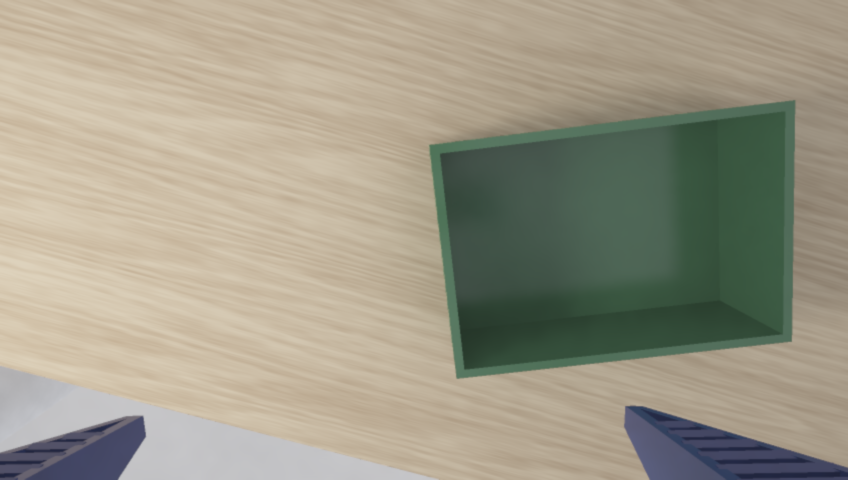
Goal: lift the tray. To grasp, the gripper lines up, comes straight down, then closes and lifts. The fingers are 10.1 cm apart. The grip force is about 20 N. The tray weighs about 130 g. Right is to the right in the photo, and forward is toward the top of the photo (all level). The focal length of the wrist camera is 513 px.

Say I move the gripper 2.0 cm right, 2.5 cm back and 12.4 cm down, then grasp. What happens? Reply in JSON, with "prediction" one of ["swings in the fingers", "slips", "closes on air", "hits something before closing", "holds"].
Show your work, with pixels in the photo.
Open fingertips: (340, 328) and (561, 324)
Their height above the table: 4.6 cm
Way in: clear.
The fingers overlap it by 0.7 cm from their tips.
Width at the pads: 0.4 cm
Once gripped, the pads press on it head-on.
Weight: about 130 g
Center of mass: (592, 233), 7.9 cm horizontally from the middle of where it's gripped
The pads can hold that.
Answer: {"prediction": "holds"}

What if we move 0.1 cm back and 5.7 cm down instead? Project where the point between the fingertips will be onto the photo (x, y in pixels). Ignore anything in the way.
(398, 329)
